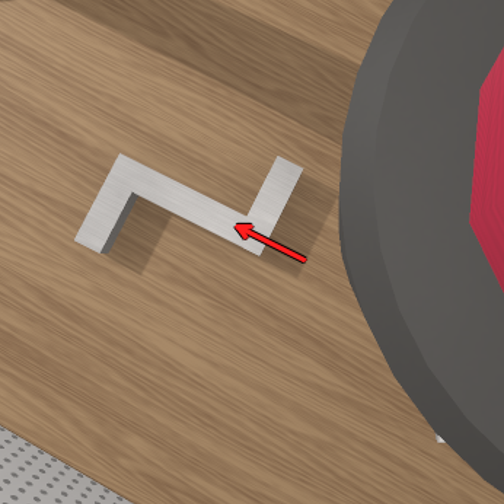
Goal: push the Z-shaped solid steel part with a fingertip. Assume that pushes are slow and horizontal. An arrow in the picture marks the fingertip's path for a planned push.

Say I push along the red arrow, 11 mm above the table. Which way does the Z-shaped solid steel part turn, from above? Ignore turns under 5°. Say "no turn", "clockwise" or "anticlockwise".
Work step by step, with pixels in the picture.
The push goes from (304, 259) to (237, 226).
In the picture, it goes mostly left.
The center of mass is at (191, 205).
The push's line passes through the center of mass.
Pushing left, through the center of mass, slides it with almost no turn.
Answer: no turn
